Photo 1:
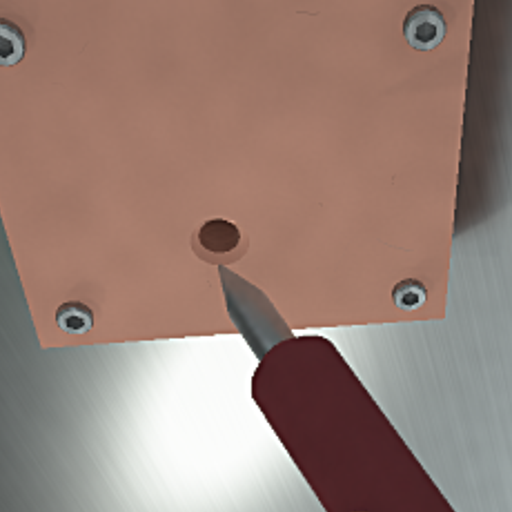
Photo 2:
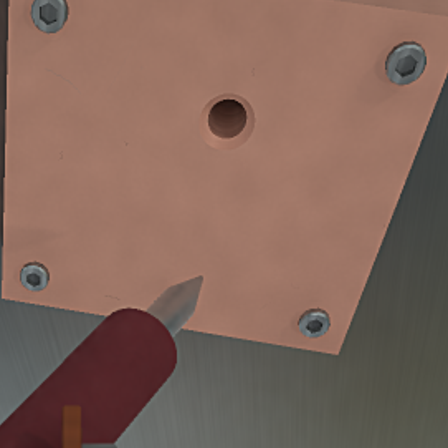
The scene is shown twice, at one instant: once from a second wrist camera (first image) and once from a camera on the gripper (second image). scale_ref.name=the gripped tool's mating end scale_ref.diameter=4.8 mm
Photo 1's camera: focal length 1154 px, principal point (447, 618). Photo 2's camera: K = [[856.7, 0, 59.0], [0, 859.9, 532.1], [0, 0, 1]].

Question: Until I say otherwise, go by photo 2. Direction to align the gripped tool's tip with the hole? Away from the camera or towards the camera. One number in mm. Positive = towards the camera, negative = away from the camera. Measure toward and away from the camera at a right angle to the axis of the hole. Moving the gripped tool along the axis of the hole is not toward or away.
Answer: +12.2

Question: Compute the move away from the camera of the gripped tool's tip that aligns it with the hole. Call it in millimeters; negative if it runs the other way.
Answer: -12.2

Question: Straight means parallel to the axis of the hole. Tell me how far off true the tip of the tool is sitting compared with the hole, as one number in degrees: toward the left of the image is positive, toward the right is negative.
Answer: -20.3°

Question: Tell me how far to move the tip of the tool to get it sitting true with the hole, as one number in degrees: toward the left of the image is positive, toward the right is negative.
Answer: 20.3°

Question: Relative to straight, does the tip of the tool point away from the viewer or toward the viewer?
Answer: away

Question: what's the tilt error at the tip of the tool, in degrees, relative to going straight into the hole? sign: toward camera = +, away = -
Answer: -1.8°

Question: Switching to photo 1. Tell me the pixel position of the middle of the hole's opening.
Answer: (220, 242)

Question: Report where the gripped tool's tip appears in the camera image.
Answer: (220, 266)

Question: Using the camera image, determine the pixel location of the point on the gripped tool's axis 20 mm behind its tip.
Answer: (301, 384)

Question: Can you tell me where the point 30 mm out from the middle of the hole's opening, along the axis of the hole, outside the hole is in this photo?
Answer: (239, 415)

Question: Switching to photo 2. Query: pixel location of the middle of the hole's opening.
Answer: (226, 122)

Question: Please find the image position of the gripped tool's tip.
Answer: (201, 278)

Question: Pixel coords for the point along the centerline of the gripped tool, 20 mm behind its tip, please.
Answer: (131, 354)

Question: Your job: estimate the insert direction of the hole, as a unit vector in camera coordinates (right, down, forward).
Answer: [0.18, -0.73, 0.66]

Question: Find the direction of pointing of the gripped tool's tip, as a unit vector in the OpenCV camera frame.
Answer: [0.51, -0.63, 0.59]

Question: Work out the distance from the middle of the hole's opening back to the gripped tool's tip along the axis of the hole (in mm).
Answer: 19.0

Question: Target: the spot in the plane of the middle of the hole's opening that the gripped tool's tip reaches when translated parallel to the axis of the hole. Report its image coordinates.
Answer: (210, 207)

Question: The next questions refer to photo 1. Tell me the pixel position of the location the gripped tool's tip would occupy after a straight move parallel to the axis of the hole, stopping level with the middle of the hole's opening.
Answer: (208, 159)

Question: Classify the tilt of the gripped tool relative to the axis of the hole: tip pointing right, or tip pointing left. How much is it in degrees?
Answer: 20.4 deg left

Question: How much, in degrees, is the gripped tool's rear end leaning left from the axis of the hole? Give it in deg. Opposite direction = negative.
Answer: -20.4
